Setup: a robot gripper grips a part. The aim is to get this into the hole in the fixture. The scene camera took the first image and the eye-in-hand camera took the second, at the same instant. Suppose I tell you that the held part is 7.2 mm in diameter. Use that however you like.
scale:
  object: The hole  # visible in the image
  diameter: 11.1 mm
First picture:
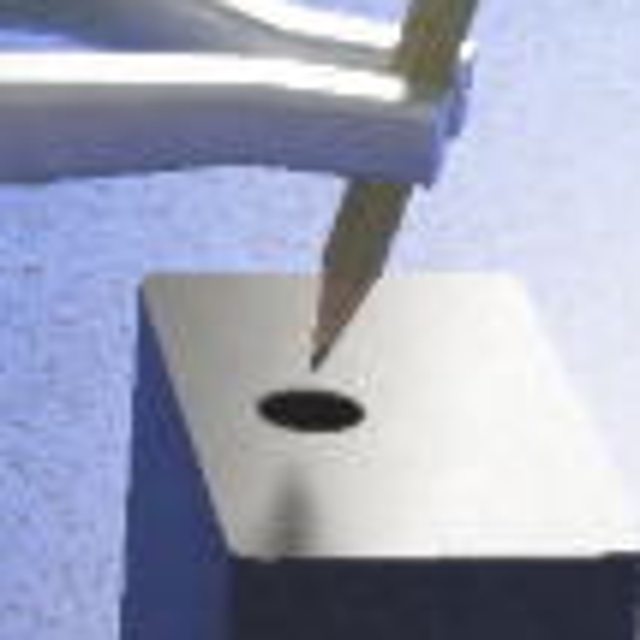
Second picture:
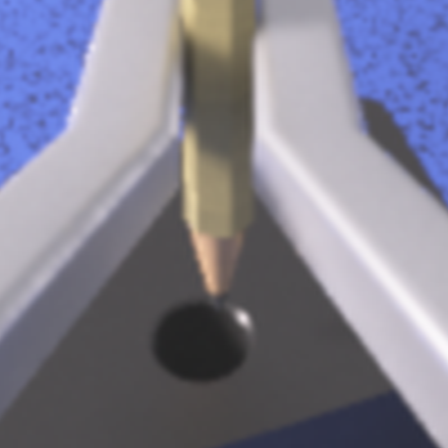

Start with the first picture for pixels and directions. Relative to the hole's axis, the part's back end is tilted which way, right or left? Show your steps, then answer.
Lower end at (314, 370)
30 mm back along its center line: (400, 128)
If it were straight, that would be at (333, 113)
The difference has a component of 67.9 px right
At about 9.49 px/mm, that's 67.9 / 9.49 = 7.2 mm
Its back end leans asin(7.2 / 30) = 14° that way, so its lower end points left
=> Right
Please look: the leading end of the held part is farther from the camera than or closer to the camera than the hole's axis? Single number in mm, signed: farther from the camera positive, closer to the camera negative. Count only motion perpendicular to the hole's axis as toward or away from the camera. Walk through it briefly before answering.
The first picture: lower end at (314, 370), hole at (311, 410)
The second picture: lower end at (218, 309), hole at (202, 339)
Let g be the gap along the axis, d the offset away from the first picture's camera, and s the offset to the right in the first picture
s ≈ 0.1 mm
In the first picture it looks 4.4 mm out along the axis: 0.91 g + 0.41 d = 4.4
In the second picture it looks 1.9 mm across the axis (right is positive): -0.99 d - 0.15 s = 1.9
Solving: g = 5.7 mm, d = -1.9 mm
=> -1.9
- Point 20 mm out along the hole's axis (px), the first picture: (323, 242)
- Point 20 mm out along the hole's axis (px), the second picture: (202, 231)
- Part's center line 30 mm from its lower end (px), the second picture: (218, 77)
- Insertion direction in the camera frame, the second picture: [-0.03, 0.75, 0.66]
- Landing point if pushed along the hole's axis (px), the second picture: (218, 337)
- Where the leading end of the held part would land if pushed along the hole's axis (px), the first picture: (311, 417)
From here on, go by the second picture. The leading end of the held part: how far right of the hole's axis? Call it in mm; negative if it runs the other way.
1.9
